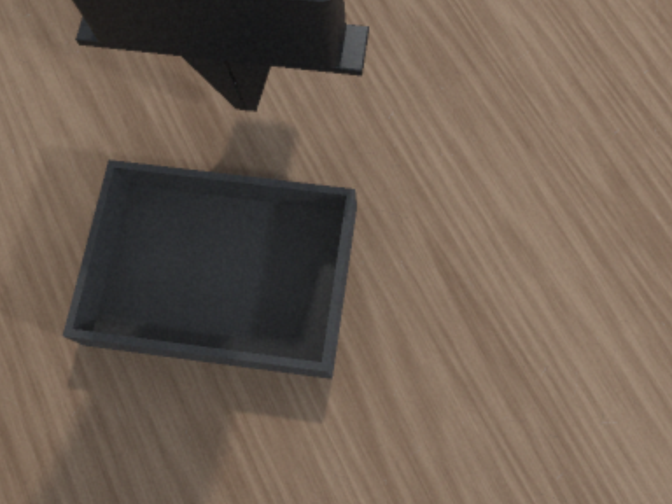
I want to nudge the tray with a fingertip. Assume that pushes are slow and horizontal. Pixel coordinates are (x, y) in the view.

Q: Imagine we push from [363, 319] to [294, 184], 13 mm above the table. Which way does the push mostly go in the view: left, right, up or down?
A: up

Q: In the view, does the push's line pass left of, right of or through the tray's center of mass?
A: Right of it

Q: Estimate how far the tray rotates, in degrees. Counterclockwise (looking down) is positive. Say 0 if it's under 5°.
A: 29
